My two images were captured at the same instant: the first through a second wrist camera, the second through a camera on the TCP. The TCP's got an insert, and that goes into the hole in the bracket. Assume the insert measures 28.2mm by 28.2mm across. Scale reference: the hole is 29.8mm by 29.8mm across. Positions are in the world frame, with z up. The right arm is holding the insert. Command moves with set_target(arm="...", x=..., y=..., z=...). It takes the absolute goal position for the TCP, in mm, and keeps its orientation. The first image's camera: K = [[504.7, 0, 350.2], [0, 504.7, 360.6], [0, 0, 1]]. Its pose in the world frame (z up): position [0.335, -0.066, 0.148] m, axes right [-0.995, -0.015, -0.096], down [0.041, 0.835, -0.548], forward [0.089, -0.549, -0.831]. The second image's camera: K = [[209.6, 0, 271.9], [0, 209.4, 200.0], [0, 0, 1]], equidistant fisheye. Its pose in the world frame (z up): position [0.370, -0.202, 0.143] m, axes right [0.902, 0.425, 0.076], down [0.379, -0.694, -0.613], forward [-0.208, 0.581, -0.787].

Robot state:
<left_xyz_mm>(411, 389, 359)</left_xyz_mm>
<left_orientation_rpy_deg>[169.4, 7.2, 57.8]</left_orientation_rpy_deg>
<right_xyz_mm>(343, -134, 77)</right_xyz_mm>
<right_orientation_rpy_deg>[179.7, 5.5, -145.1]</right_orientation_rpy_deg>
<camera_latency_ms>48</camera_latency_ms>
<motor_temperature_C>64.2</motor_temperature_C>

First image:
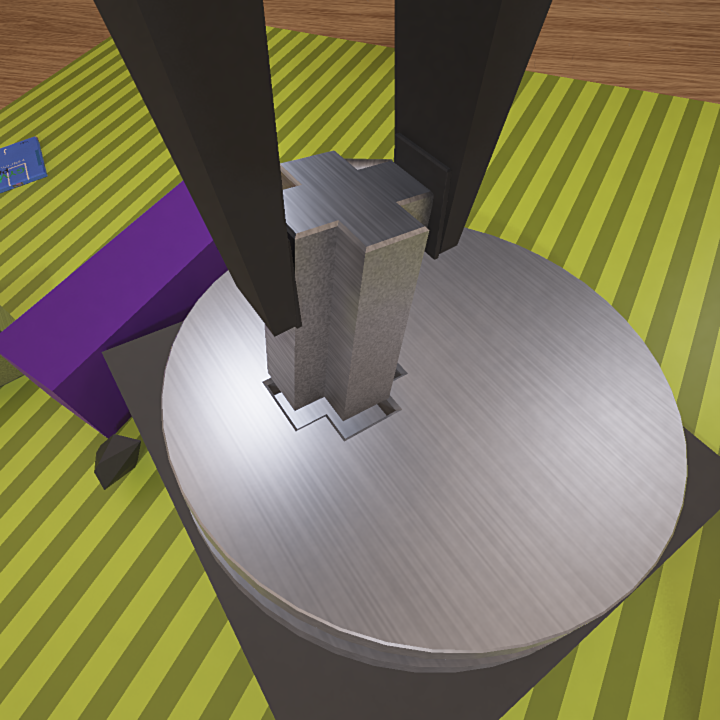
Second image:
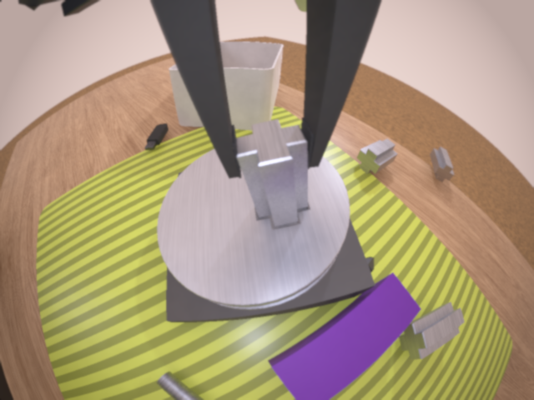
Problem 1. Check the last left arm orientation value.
[169.4, 7.2, 57.8]

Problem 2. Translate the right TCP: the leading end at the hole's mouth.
set_target(arm="right", x=342, y=-133, z=75)
